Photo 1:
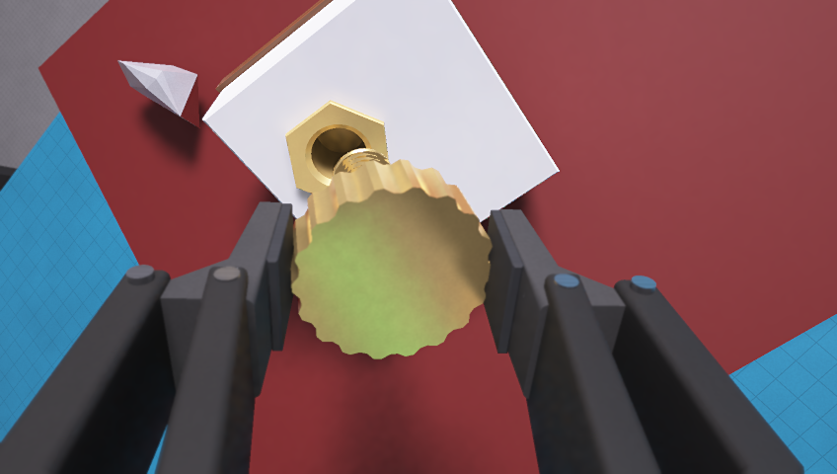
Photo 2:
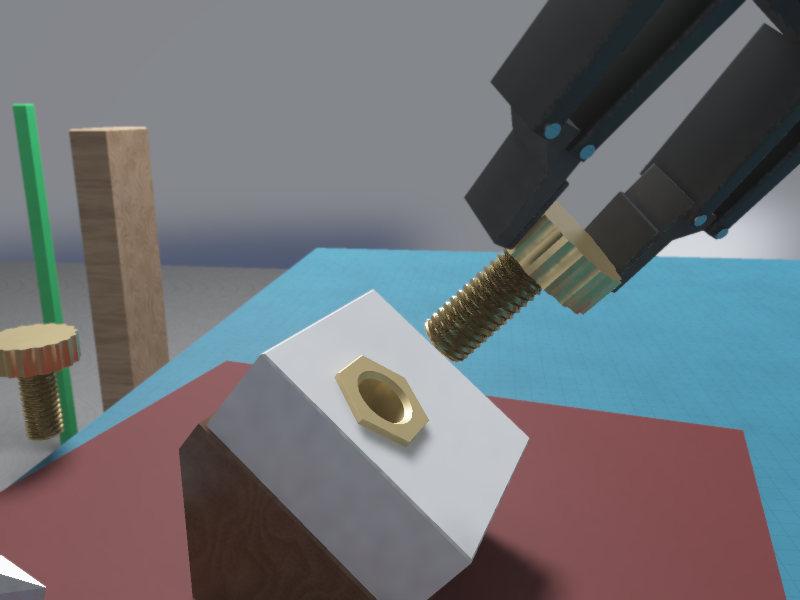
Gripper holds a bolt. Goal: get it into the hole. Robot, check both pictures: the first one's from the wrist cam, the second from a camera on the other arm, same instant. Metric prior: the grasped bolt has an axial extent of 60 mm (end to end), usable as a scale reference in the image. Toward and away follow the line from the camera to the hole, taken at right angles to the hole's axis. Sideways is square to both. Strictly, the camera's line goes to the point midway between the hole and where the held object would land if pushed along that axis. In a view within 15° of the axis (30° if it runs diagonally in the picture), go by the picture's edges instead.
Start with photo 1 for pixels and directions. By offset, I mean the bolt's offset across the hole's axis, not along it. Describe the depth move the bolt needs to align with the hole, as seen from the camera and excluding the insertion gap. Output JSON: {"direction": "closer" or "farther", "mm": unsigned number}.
{"direction": "farther", "mm": 4}

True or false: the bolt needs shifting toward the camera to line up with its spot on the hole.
False

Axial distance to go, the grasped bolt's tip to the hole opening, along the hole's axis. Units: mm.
28 mm

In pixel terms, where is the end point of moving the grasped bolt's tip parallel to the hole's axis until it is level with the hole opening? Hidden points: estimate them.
(361, 145)

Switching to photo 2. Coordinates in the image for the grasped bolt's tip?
(443, 342)

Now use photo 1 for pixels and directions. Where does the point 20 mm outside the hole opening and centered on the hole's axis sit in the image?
(338, 179)

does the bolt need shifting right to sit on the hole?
no

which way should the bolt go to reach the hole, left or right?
left

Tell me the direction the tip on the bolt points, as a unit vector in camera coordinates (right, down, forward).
[-0.20, -0.50, 0.85]

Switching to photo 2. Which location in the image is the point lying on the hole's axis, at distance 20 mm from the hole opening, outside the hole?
(418, 360)

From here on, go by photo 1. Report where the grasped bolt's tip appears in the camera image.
(363, 176)

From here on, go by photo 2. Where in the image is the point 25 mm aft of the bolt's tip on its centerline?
(493, 296)

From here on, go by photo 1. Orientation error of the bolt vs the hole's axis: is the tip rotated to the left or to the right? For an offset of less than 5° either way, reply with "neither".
Left

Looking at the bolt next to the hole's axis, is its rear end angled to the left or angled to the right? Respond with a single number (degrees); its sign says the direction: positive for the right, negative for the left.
+7

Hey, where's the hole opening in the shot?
(339, 156)

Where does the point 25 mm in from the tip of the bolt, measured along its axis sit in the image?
(374, 212)

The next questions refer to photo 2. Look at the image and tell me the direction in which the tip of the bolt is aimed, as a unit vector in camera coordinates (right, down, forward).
[-0.67, 0.64, 0.36]

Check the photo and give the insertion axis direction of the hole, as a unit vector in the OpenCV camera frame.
[-0.59, 0.69, 0.43]

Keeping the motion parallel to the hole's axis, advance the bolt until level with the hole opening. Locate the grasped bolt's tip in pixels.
(397, 390)

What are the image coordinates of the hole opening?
(385, 396)
